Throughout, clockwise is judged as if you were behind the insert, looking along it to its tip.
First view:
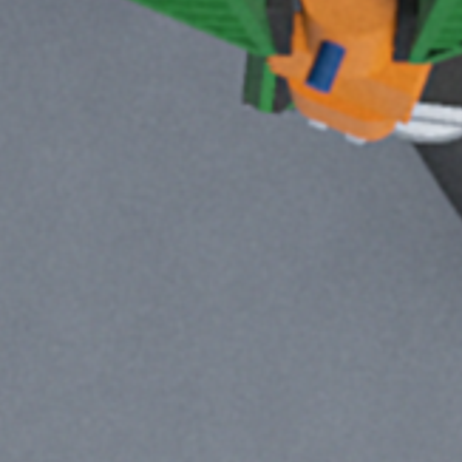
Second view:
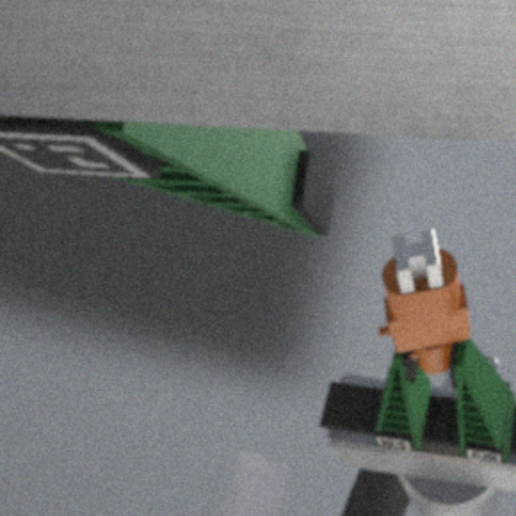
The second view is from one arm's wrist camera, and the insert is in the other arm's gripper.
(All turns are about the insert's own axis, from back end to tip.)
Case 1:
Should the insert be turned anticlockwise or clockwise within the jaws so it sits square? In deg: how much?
18.8° anticlockwise
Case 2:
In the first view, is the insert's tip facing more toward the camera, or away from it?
away
